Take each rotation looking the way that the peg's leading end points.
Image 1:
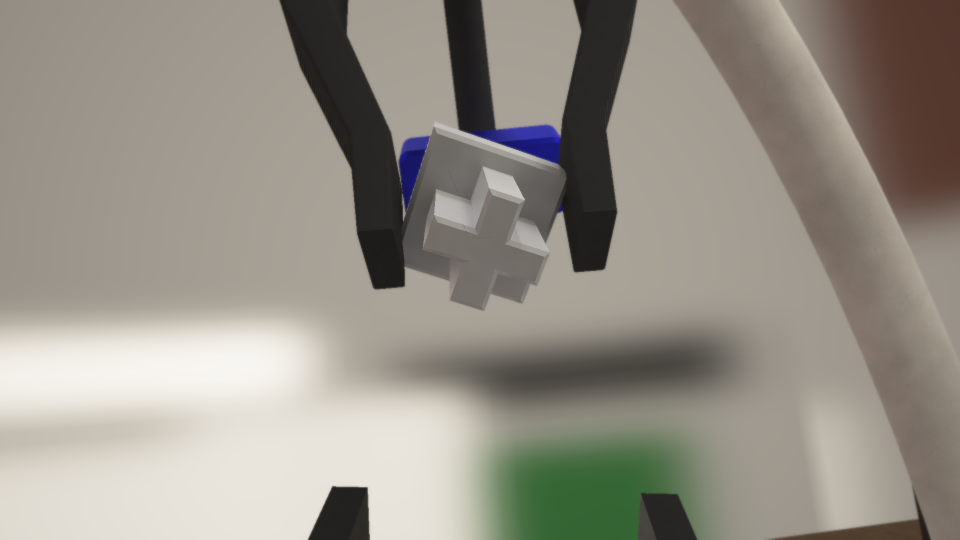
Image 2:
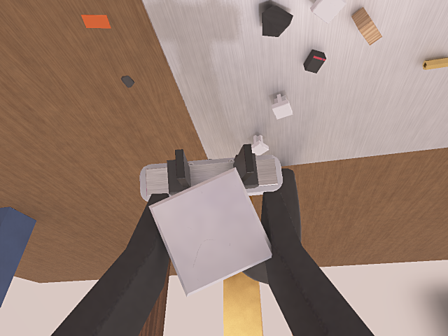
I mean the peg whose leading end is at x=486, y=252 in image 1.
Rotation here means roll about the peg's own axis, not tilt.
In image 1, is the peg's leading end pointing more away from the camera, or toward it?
Toward

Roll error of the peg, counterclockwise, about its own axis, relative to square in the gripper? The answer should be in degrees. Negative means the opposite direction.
+23

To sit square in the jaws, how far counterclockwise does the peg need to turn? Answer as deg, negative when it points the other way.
-23
